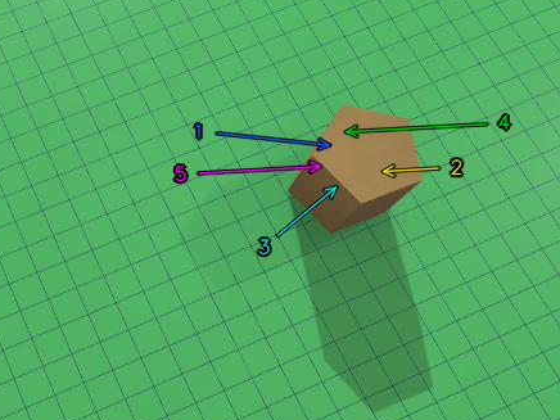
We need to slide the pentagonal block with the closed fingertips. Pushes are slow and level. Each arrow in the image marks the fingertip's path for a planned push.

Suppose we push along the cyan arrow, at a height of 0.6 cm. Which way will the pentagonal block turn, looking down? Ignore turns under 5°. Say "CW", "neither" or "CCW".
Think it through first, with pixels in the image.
The push goes from (277, 235) to (335, 187).
In the image, it goes mostly right.
The center of mass is at (352, 170). Projected to the push's height, it's at (343, 180).
The push's line passes through the center of mass.
Pushing right, through the center of mass, slides it with almost no turn.
Answer: neither
